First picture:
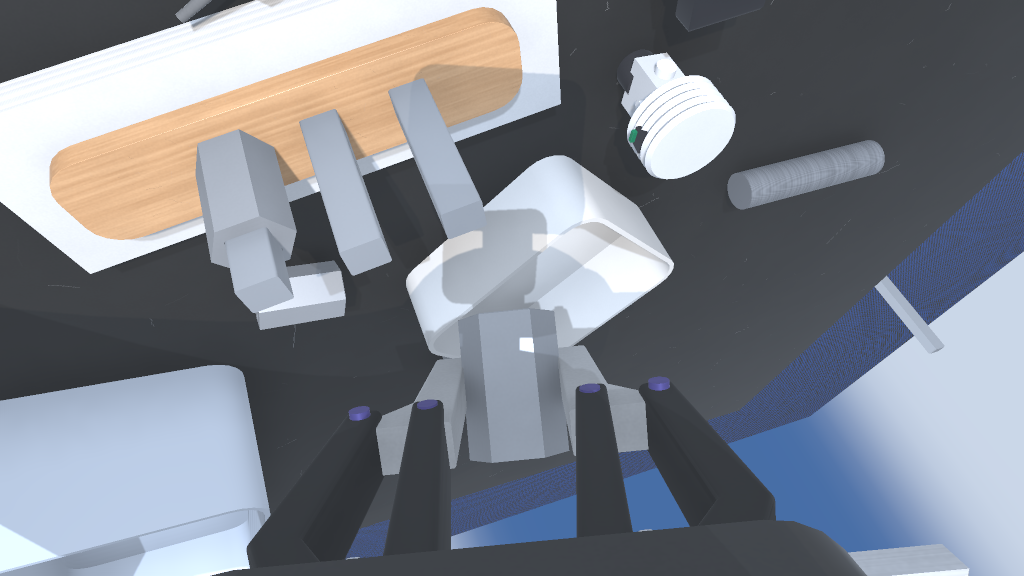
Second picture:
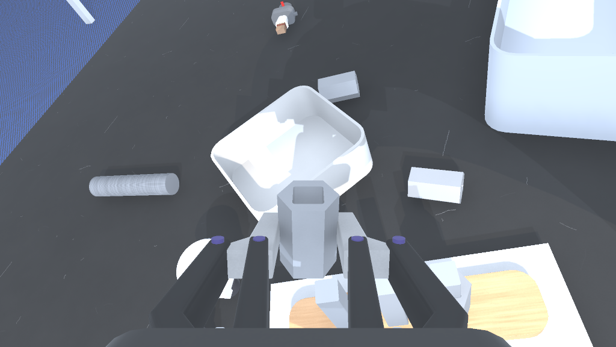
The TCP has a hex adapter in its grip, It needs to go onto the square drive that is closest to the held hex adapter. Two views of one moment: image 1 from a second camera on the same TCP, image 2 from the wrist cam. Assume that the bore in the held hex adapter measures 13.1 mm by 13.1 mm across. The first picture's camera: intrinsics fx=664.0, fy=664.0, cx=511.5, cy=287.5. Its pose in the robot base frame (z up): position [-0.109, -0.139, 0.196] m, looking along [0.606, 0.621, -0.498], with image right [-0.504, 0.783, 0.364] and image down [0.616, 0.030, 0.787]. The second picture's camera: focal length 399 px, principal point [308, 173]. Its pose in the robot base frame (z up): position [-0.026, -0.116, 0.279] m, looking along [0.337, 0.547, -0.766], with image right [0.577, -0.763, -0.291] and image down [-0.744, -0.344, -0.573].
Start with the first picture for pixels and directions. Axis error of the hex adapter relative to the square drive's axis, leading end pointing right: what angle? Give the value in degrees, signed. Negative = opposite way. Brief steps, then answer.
Leading end at [505, 315]
30 mm back along its center line: [516, 426]
If it were straight, that would be at [548, 411]
The difference has a component of 36.4 px left
At about 3.86 px/mm, that's 36.4 / 3.86 = 9.4 mm
Its back end leans asin(9.4 / 30) = 18° that way, so its leading end points right
Answer: +18

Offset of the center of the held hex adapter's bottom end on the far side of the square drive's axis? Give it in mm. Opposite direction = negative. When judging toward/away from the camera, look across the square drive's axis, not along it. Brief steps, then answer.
The first picture: leading end at [505, 315], square drive at [464, 220]
The second picture: leading end at [308, 261], square drive at [326, 290]
Let g be the gap along the axis, d the offset away from the first picture's camera, and s the offset to the right in the first picture
s ≈ -0.3 mm
In the first picture it looks 28.2 mm out along the axis: 0.8 g + 0.6 d = 28.2
In the second picture it looks 15.8 mm out along the axis: 0.42 g + 0.81 d + 0.4 s = 15.8
Solving: g = 33.6 mm, d = 2.3 mm
Answer: +2.3

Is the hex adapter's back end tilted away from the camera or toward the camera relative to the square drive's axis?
away
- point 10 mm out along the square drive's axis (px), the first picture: [475, 245]
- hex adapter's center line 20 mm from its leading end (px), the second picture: [308, 227]
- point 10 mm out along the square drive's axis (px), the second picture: [321, 283]
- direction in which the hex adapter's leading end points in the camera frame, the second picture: [0.00, 0.86, 0.51]
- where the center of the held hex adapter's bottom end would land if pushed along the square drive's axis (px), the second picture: [326, 286]
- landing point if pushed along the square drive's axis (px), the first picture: [465, 224]

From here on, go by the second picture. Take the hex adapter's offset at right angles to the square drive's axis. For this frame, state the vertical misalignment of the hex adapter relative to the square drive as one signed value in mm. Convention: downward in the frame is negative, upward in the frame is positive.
+2.3 mm

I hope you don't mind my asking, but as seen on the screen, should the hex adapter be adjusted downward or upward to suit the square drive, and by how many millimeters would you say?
Downward, 2.3 mm
